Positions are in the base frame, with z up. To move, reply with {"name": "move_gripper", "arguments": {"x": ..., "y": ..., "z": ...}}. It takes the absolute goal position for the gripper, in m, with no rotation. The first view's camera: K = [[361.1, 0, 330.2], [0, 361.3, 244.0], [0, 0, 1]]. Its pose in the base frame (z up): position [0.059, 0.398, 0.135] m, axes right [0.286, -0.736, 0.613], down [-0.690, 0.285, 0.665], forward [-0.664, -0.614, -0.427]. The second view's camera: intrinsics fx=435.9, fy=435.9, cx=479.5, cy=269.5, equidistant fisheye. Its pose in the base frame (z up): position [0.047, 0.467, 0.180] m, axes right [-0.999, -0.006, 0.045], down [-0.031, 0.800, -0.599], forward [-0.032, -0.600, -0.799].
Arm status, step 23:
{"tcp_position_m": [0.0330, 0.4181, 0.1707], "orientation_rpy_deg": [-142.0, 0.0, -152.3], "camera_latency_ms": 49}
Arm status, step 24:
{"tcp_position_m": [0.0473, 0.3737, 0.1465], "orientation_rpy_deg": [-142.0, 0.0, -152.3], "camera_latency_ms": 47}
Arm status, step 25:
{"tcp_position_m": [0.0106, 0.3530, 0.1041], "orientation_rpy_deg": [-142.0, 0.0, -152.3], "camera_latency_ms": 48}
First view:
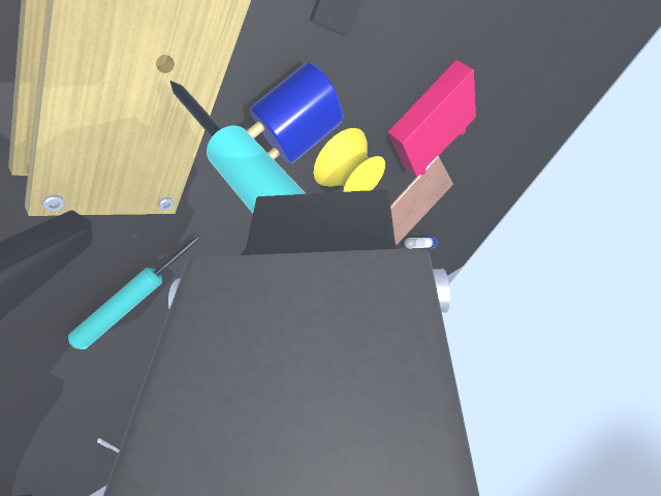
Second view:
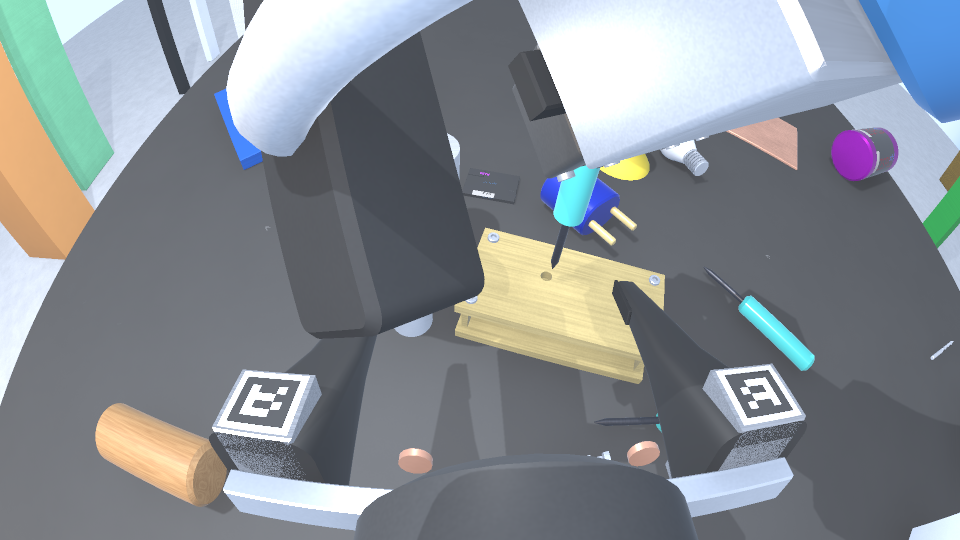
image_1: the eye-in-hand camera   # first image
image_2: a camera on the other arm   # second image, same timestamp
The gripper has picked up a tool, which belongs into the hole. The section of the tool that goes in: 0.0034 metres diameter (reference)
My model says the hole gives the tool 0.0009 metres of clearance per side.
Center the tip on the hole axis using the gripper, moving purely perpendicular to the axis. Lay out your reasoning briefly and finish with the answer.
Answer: Now at [0.0106, 0.3530, 0.1041]
Move by [0.0011, -0.0020, 0.0000]
x: 0.0106 + 0.0011 = 0.0117
y: 0.3530 - 0.0020 = 0.3510
z: 0.1041 + 0.0000 = 0.1041
So: {"name": "move_gripper", "arguments": {"x": 0.0117, "y": 0.3510, "z": 0.1041}}
